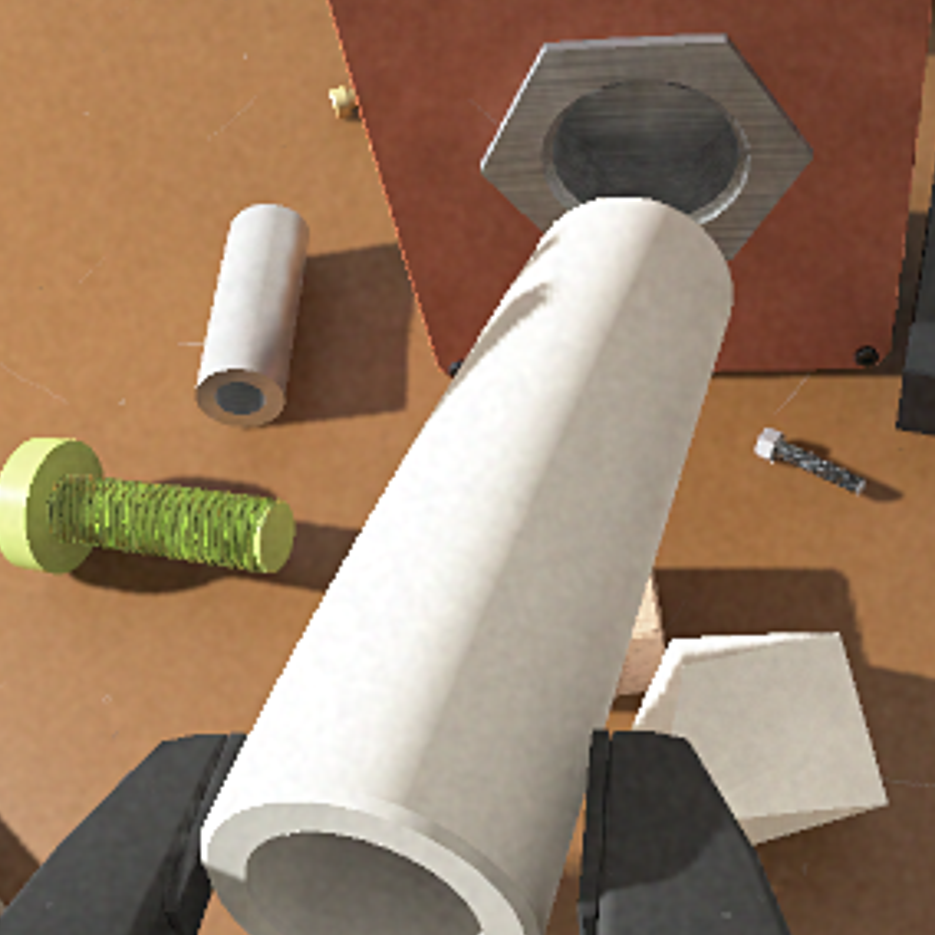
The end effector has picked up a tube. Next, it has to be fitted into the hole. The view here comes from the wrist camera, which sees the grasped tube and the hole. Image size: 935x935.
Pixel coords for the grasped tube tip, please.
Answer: [631, 289]
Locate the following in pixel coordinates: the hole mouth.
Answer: [645, 161]
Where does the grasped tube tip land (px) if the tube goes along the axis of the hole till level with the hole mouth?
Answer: [635, 147]
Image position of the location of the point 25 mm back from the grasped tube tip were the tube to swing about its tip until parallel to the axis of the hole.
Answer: [627, 404]
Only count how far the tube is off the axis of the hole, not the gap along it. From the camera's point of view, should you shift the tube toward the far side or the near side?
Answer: The far side
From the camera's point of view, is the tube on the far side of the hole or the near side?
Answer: The near side
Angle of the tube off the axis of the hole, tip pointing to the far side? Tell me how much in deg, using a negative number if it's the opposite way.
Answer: 18
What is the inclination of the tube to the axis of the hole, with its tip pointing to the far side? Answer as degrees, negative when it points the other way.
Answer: 18
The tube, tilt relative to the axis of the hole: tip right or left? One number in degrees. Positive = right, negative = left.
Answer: 11
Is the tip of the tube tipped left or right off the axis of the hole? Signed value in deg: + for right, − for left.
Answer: 11
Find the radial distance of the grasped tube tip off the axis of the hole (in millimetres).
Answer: 3.8
